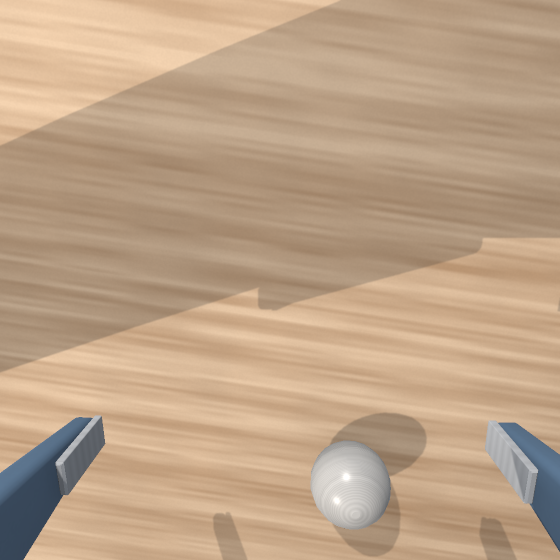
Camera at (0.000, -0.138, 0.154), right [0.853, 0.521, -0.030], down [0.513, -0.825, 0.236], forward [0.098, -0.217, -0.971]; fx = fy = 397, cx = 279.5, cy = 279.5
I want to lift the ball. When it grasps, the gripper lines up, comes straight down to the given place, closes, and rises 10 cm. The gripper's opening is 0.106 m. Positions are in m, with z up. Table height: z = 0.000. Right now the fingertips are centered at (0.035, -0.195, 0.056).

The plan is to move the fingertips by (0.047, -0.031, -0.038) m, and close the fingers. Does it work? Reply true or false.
true

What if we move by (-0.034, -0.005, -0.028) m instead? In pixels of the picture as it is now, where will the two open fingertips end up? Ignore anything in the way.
(49, 343) and (357, 345)

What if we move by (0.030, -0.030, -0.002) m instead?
(153, 540) and (499, 548)
